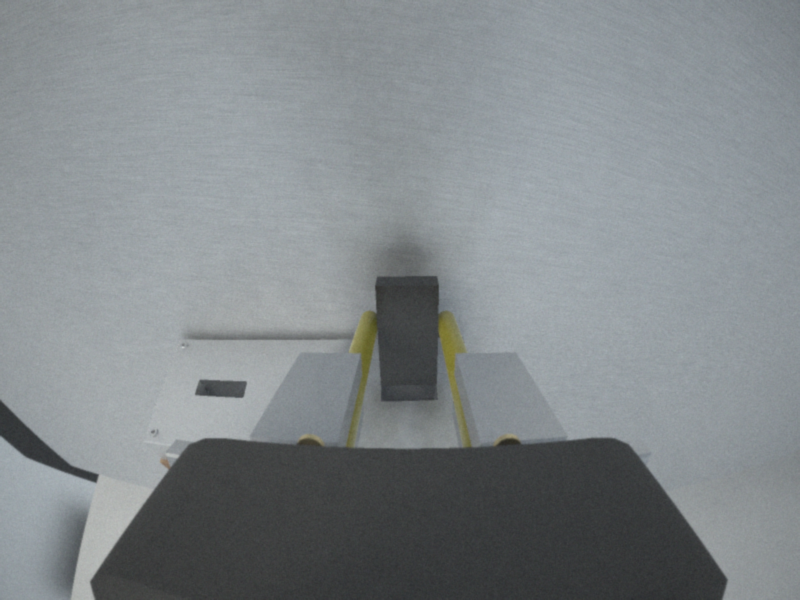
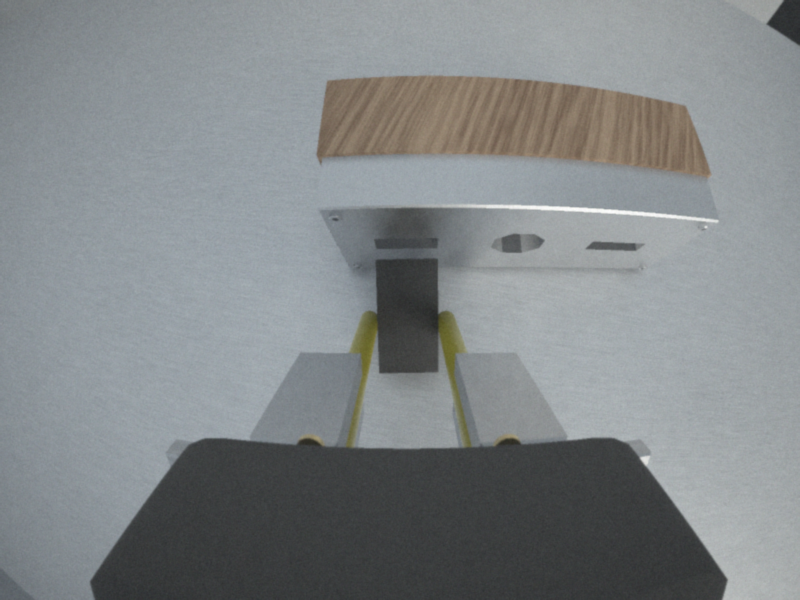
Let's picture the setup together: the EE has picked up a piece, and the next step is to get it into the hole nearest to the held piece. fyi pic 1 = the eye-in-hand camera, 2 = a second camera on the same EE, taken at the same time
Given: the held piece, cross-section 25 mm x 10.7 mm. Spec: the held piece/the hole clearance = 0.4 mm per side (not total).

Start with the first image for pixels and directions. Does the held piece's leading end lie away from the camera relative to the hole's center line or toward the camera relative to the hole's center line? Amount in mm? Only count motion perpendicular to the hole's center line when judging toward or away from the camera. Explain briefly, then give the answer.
The first image: tip at (408, 378), hole at (409, 390)
The second image: tip at (406, 259), hole at (406, 243)
Let g be the gap along the axis, d the offset away from the first image's camera, and s the offset to the right in the first image
s ≈ -0.1 mm
In the first image it looks 5.5 mm out along the axis: 0.53 g + 0.85 d = 5.5
In the second image it looks 6.3 mm out along the axis: 0.93 g + 0.37 d = 6.3
Solving: g = 5.6 mm, d = 3.0 mm
Final answer: Away, 3.0 mm

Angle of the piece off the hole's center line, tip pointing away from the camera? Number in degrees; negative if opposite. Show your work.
Tip at (408, 378)
30 mm back along its center line: (407, 319)
If it were straight, that would be at (409, 336)
The difference has a component of 20.3 px away from the camera
At about 1.85 px/mm, that's 20.3 / 1.85 = 11.0 mm
Its rear end leans asin(11.0 / 30) = 22° that way, so its tip points toward the camera
Final answer: -22
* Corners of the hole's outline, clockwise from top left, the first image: (381, 380), (436, 379), (437, 400), (381, 401)
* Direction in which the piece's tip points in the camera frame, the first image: [0.02, 0.92, 0.40]
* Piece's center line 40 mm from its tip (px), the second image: (408, 352)
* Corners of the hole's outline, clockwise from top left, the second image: (373, 238), (438, 238), (437, 248), (376, 249)
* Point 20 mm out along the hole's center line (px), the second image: (406, 290)
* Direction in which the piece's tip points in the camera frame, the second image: [-0.02, -0.99, -0.14]
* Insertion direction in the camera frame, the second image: [0.00, -0.97, 0.24]
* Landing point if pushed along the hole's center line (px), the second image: (406, 246)
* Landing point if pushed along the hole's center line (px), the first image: (408, 384)

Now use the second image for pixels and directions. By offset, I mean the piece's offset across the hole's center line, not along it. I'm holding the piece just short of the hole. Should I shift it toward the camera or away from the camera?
I should shift it toward the camera.
